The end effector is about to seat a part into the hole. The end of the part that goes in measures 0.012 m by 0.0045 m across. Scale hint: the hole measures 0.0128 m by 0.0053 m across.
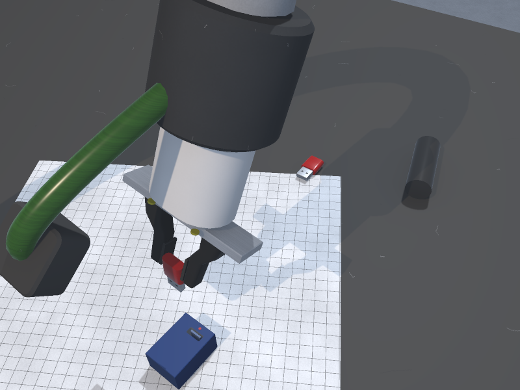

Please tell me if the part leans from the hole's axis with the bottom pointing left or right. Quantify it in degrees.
3° left

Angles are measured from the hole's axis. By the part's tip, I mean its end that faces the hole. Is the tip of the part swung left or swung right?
It's swung left.

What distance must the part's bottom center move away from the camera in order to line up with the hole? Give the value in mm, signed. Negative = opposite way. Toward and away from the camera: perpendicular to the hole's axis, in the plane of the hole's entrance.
-9

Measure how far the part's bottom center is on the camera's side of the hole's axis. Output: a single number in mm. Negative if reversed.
-9

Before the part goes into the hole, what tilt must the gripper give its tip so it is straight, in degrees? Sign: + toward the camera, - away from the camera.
+4°

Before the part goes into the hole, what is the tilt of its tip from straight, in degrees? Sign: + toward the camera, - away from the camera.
-4°

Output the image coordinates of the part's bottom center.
(176, 285)

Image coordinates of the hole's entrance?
(194, 334)

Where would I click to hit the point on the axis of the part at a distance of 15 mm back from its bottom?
(175, 273)

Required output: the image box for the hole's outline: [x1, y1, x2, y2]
[186, 326, 203, 341]

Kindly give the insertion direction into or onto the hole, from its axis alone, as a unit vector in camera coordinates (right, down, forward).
[0.03, 0.69, 0.72]

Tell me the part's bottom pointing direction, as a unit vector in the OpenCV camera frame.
[-0.05, 0.65, 0.76]

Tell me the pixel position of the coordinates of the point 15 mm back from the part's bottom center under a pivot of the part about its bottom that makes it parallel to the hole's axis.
(173, 272)

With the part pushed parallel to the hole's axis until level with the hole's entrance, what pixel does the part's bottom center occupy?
(187, 324)
